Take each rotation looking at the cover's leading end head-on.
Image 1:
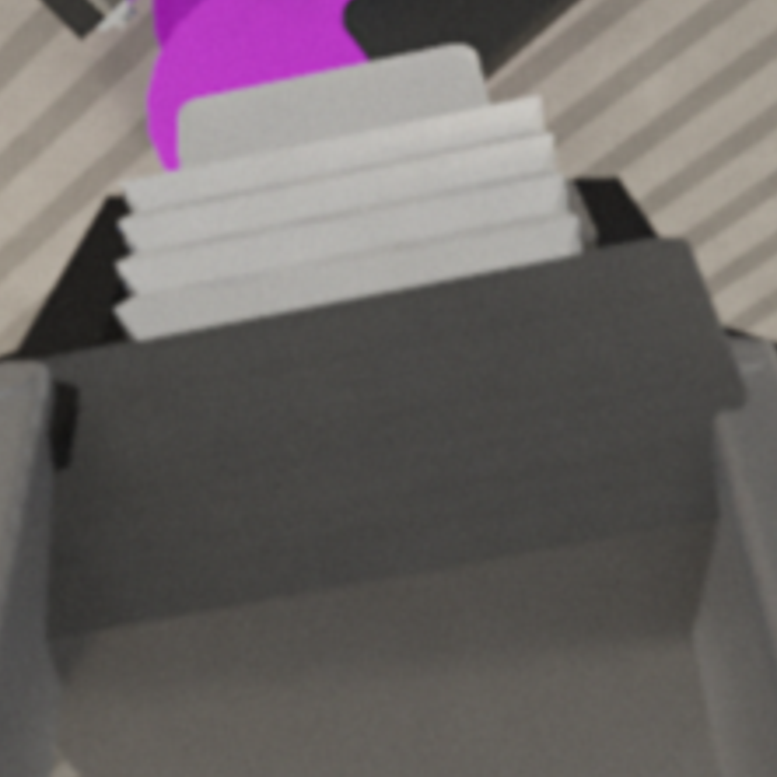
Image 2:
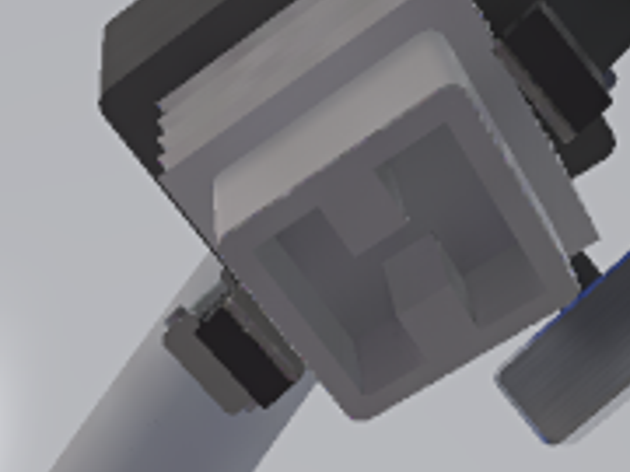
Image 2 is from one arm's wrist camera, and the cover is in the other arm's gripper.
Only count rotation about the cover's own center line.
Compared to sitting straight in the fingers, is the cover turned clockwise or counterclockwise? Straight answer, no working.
clockwise
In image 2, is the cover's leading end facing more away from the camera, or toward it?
toward
